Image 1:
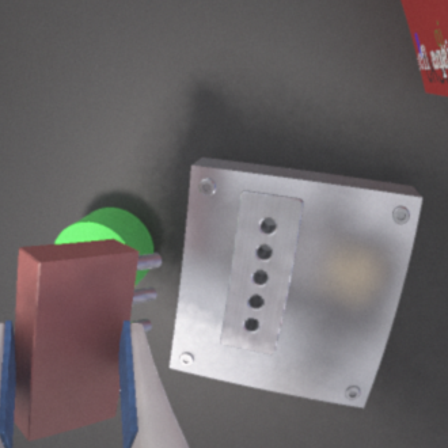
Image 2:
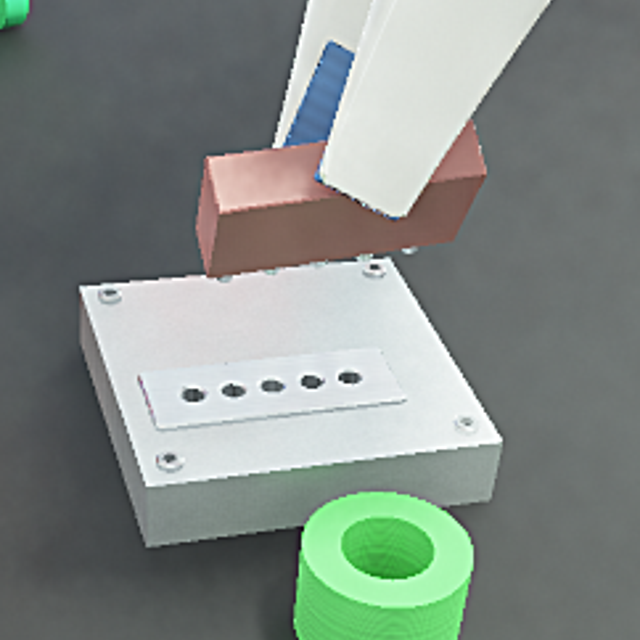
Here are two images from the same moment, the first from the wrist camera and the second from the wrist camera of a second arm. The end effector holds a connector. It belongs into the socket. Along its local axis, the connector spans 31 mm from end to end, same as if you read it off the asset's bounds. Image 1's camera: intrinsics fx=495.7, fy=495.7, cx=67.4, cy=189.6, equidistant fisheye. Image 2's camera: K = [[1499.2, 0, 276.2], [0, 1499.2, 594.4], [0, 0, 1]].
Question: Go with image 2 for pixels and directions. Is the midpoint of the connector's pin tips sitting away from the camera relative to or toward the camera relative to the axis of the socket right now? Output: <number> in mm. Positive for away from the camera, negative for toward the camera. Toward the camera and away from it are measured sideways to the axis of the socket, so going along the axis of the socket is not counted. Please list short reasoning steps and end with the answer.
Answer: Image 2: leading end at x=317, y=259, socket at x=272, y=384
Image 1: leading end at x=147, y=325, socket at x=260, y=278
Let g be the gap along the axis, d the offset away from image 2's camera, and s the offset to the right in image 2
s ≈ 6.2 mm
In image 2 it looks 21.2 mm out along the axis: 0.81 g + 0.58 d - 0.01 s = 21.2
In image 1 it looks -21.2 mm across the axis (right is positive): 0.98 d - 0.2 s = -21.2
Solving: g = 40.8 mm, d = -20.4 mm
So: -20.4
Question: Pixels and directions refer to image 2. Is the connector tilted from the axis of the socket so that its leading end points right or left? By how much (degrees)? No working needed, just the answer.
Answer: Left, 5 deg
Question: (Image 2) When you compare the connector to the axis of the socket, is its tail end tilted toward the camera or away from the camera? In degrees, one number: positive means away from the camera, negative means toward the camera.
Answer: -33
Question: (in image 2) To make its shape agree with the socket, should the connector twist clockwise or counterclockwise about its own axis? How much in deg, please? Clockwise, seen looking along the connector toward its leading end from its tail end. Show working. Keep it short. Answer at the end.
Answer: Across its leading end, its midline runs from x=215, y=275 to x=417, y=244
Matched to the socket, that would run from x=215, y=275 to x=417, y=244
So it's rolled about 0°
So: 0 deg
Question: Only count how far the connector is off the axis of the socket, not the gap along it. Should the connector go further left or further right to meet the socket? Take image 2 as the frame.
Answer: left
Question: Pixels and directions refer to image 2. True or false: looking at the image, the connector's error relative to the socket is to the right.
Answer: True
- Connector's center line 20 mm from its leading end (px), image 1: x=72, y=341
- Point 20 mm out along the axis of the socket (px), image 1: x=250, y=307
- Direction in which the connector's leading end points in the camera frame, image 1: [0.87, -0.03, 0.50]
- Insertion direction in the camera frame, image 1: [0.47, -0.22, 0.86]
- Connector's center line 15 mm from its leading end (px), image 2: x=331, y=217
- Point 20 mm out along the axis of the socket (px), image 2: x=278, y=296
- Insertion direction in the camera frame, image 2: [-0.06, 0.72, 0.69]
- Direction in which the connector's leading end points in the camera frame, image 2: [-0.12, 0.23, 0.97]
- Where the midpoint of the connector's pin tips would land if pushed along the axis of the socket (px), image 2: x=299, y=451
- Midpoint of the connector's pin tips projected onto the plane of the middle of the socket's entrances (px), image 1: x=191, y=263
